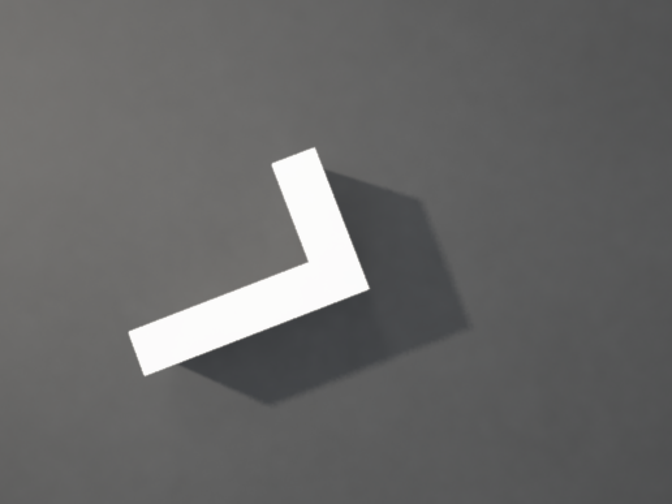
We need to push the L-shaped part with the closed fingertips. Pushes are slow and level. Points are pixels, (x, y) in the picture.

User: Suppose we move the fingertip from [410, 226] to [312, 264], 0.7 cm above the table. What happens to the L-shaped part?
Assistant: It slides along with almost no turn.
